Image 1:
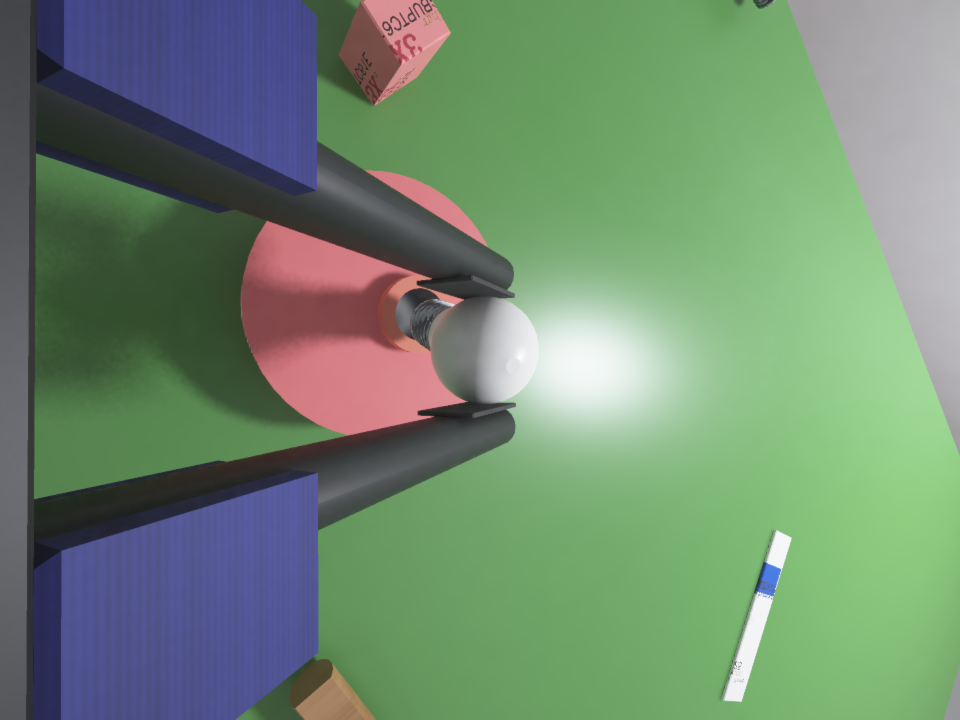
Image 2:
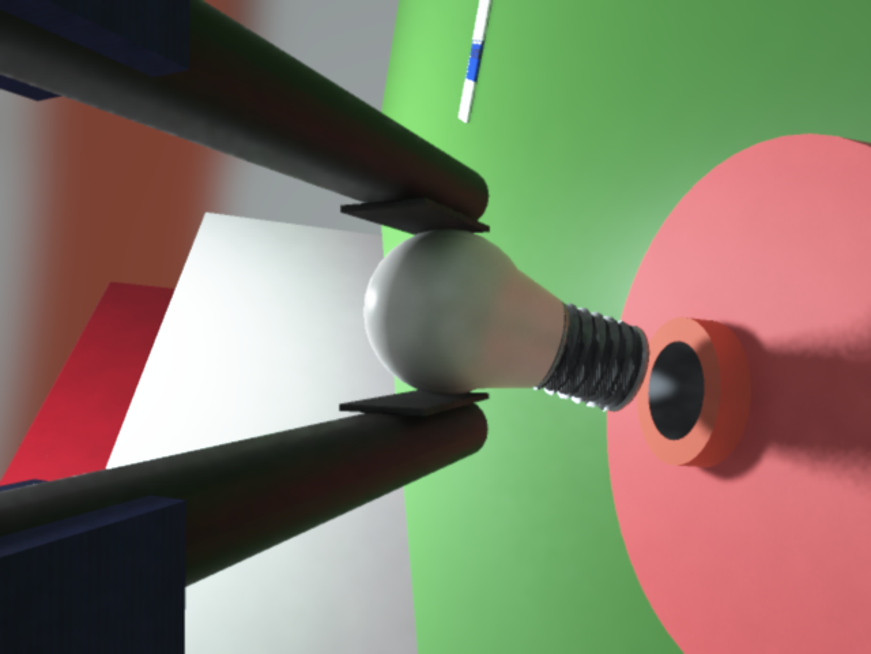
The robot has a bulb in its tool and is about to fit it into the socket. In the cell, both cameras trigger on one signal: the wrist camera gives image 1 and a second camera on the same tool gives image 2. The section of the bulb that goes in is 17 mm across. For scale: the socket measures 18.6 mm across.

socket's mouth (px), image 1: [420, 314]
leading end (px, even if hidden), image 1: [432, 323]
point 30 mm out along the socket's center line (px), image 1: [459, 313]
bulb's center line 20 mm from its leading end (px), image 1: [459, 337]
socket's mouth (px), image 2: [674, 390]
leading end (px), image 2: [625, 369]
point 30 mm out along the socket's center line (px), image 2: [522, 376]
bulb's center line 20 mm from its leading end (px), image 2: [526, 337]
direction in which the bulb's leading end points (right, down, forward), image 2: [0.94, 0.30, 0.19]
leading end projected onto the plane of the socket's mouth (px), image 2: [674, 374]
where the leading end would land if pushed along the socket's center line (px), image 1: [421, 322]
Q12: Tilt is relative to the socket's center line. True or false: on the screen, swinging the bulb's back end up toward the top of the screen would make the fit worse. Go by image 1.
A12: False
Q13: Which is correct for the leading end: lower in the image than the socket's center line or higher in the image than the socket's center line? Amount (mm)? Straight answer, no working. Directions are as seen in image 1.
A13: 3 mm lower
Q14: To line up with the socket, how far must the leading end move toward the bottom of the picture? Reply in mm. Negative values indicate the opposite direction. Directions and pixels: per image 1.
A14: -3
